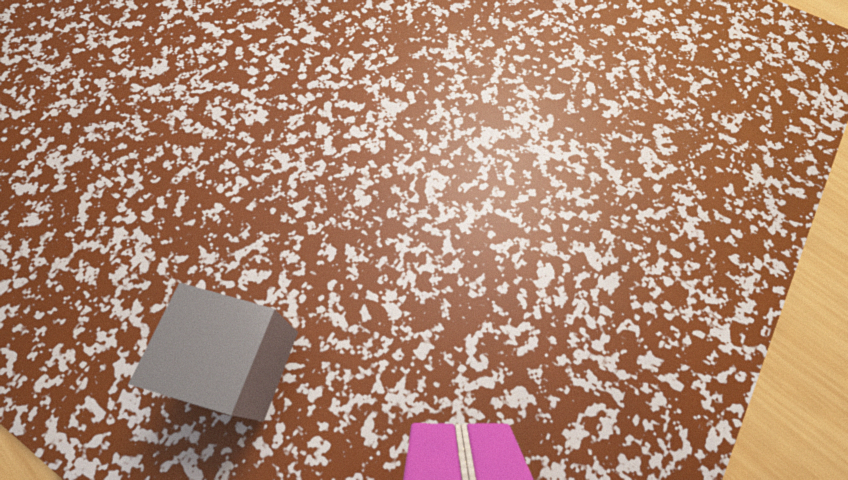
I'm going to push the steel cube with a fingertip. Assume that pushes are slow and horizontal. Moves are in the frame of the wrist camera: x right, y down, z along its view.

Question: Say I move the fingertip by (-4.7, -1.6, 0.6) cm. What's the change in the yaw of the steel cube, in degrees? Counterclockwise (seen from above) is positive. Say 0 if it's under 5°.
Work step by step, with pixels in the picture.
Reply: The push goes from (459, 448) to (245, 361).
In the picture, it goes mostly left.
The center of mass is at (223, 354). Projected to the push's height, it's at (215, 351).
The push's line passes through the center of mass.
Pushing left, through the center of mass, slides it with almost no turn.
Answer: 0

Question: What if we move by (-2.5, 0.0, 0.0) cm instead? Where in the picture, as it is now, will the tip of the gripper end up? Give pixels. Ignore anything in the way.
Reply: (339, 448)

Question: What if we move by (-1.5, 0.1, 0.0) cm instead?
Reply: (387, 452)

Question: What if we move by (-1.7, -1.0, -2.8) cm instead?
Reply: (361, 461)
